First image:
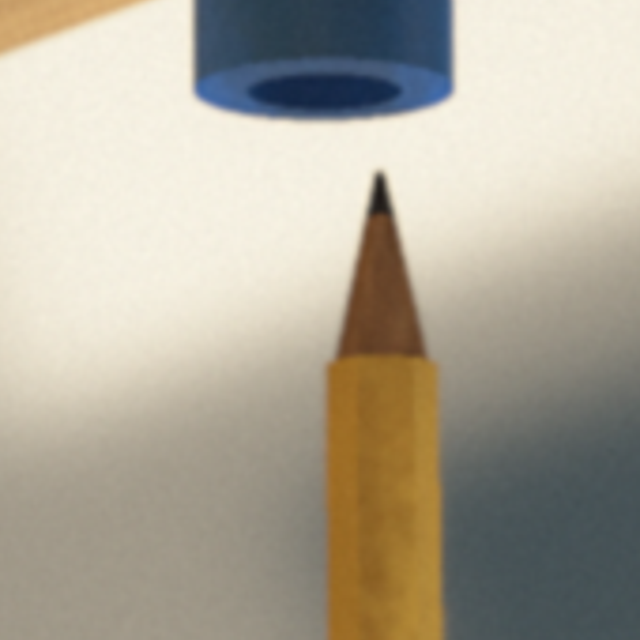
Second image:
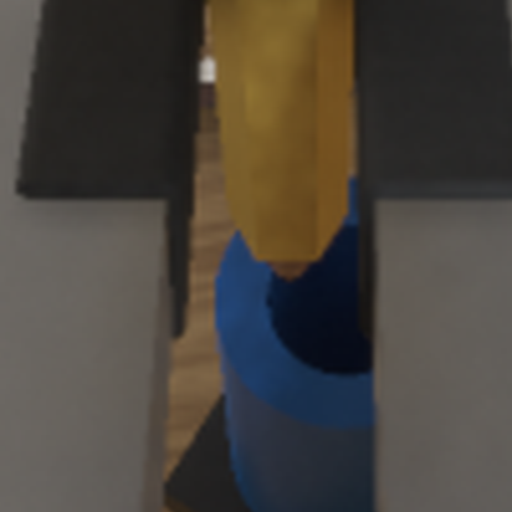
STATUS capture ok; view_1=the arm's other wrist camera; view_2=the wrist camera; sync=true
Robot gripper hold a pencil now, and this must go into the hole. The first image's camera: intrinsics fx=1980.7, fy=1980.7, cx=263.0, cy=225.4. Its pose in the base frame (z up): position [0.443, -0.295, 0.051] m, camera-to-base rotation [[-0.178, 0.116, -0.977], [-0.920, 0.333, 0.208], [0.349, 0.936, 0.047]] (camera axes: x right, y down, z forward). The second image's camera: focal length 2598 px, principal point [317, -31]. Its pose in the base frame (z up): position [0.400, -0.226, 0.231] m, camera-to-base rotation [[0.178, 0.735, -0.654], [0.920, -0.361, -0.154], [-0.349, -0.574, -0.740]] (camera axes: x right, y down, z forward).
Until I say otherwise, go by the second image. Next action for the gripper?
Move the pencil 4.7 mm right. Then guide it straight in.

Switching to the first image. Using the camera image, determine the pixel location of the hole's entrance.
[324, 92]

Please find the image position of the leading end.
[379, 171]

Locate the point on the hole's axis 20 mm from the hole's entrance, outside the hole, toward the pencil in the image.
[325, 326]

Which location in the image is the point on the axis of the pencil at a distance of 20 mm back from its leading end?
[382, 408]

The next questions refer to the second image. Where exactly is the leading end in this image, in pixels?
[289, 277]

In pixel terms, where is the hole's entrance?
[345, 299]

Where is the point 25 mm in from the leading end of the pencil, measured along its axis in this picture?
[286, 171]

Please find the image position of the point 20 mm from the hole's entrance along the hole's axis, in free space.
[347, 221]

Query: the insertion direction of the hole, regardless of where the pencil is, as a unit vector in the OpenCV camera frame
[0.00, 0.42, 0.91]

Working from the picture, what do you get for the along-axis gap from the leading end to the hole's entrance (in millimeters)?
6.9

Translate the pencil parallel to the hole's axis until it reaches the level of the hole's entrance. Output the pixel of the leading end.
[290, 302]

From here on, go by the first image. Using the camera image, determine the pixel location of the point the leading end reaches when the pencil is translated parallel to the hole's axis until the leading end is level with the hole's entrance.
[378, 91]
